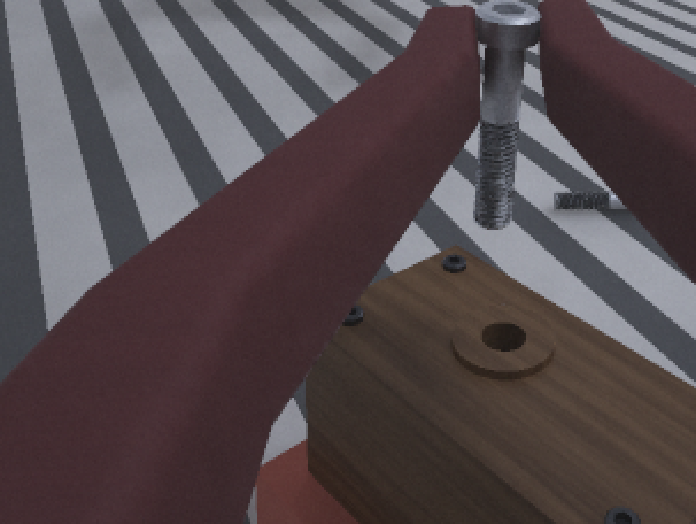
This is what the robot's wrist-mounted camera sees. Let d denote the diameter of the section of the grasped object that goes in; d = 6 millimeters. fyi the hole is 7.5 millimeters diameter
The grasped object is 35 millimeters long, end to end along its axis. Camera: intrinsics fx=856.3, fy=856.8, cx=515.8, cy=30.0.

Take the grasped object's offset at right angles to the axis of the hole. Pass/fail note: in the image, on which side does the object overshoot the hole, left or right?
Left

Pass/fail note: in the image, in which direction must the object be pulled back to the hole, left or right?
Right

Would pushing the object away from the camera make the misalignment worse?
No

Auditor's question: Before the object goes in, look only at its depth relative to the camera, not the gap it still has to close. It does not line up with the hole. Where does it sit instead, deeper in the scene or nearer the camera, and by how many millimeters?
Nearer the camera, 1.1 mm

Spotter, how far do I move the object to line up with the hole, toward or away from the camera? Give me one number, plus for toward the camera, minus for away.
-1.1 mm

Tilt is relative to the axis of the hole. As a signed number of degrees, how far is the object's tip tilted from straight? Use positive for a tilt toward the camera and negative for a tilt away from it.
-4°
